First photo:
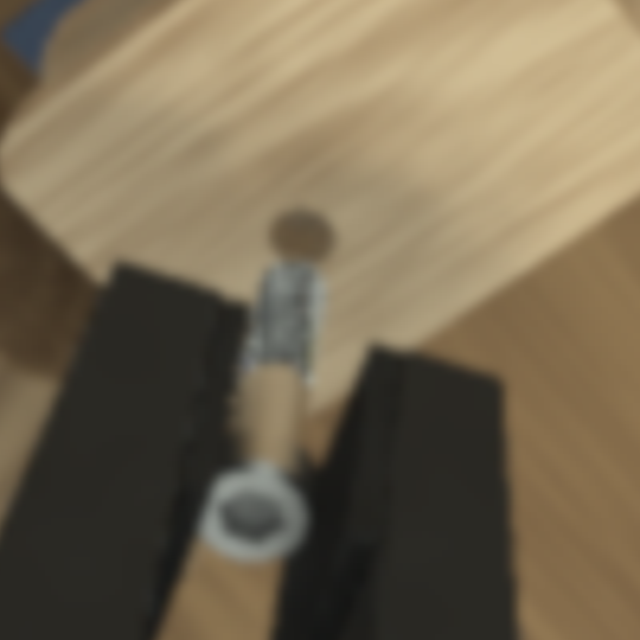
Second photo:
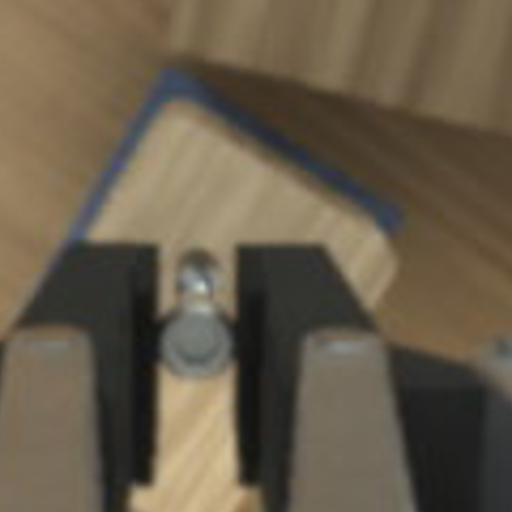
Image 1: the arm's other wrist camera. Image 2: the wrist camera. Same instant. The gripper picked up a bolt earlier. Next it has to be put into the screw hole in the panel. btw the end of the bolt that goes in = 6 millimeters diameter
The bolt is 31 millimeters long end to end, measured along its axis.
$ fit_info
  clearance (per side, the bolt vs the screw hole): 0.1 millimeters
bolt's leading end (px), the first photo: (293, 286)
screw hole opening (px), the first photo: (302, 238)
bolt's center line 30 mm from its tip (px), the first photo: (253, 505)
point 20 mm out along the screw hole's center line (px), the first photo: (279, 364)
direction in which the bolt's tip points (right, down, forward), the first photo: [0.00, -0.41, 0.91]
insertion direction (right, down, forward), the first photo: [0.00, -0.41, 0.91]
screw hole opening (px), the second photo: (197, 269)
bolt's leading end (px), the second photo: (197, 281)
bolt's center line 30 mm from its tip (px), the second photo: (196, 342)
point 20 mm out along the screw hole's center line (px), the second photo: (197, 304)
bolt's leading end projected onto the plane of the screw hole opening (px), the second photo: (197, 268)
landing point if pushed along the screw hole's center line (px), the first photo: (302, 239)

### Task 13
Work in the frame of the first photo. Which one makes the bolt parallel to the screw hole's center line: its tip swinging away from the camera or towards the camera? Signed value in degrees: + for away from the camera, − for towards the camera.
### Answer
0
